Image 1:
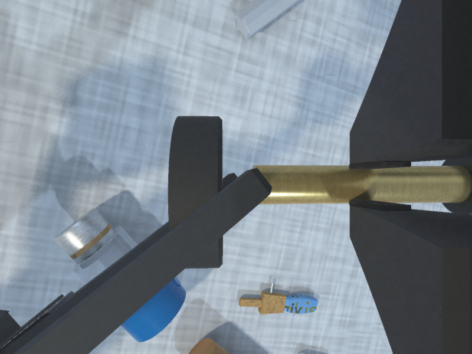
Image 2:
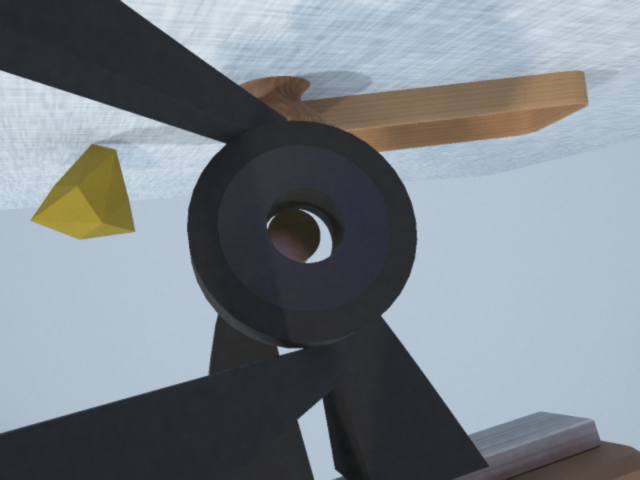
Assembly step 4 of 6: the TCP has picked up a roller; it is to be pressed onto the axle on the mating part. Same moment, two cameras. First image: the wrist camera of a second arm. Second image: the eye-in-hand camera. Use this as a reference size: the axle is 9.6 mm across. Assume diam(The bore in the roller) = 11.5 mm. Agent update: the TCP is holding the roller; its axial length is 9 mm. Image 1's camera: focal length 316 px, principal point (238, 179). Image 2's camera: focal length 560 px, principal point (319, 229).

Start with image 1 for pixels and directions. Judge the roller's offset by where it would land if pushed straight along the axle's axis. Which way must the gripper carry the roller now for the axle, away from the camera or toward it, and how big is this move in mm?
Away from the camera, 2.8 mm.
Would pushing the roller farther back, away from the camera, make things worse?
No
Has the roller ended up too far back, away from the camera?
No
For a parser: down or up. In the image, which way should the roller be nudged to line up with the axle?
up
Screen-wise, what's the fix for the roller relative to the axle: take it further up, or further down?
Take it further up on the screen.
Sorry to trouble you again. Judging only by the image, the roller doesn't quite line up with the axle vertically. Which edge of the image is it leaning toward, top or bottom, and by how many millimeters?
Bottom, 1.6 mm
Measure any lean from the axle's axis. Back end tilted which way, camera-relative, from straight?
Away from the camera.
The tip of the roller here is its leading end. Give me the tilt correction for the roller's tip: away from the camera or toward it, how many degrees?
Away from the camera, 4°
